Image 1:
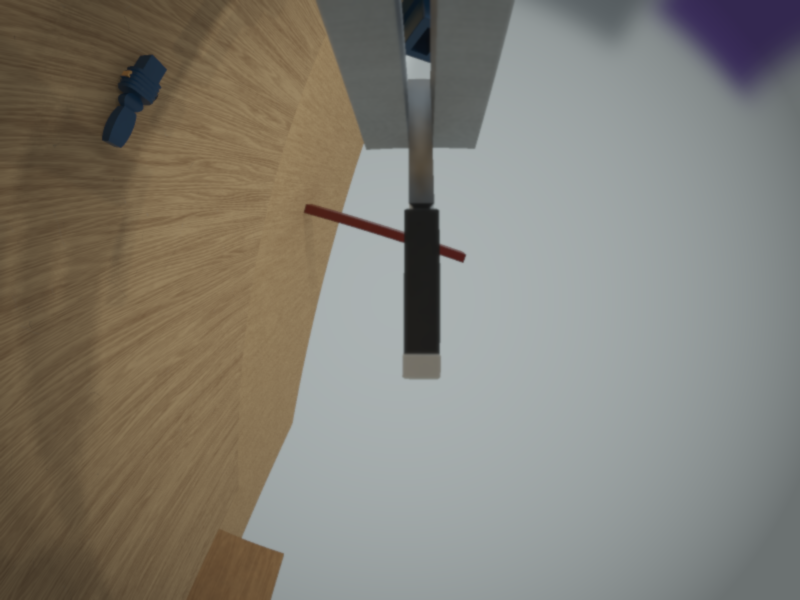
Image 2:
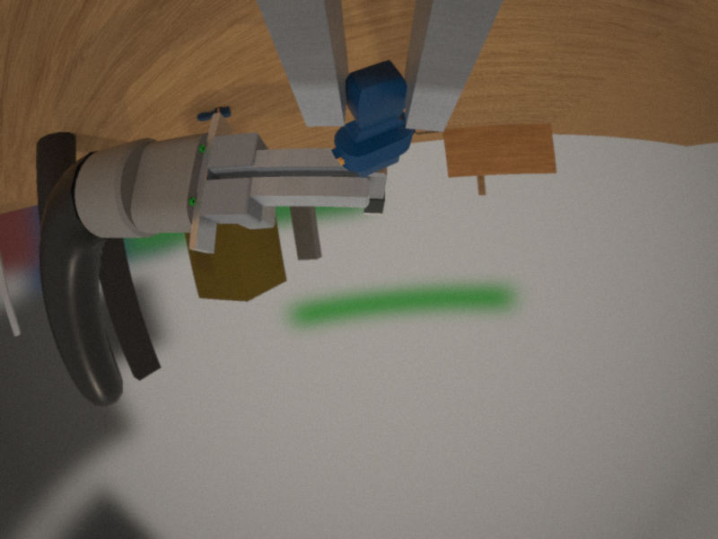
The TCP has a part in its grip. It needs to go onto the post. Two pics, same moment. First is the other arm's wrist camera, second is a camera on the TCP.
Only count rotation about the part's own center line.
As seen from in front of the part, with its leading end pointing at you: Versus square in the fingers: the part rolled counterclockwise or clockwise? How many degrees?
Clockwise, 29°
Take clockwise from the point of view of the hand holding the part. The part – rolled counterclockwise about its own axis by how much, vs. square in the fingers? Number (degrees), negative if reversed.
29
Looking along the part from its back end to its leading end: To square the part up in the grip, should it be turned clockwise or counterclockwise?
Clockwise
